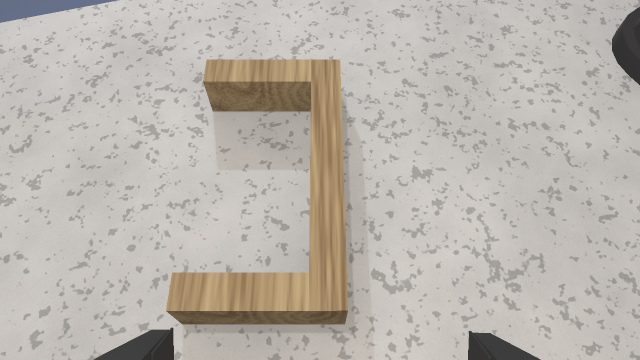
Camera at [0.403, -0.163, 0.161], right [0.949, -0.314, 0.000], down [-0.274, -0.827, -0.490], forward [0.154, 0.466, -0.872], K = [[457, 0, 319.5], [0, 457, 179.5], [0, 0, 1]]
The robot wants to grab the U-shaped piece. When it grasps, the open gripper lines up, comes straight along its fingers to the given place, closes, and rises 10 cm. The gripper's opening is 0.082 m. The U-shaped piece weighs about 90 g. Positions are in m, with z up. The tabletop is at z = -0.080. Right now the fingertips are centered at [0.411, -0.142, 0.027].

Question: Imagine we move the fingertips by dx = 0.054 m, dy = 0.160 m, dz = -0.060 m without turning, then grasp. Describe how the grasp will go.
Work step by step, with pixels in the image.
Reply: Open fingertips: [250, 55] and [393, 56]
Their height above the table: 0.048 m
Way in: clear.
Between the pads: nothing. They close 0.019 m short of it.
Answer: The fingers miss it, and close on air.
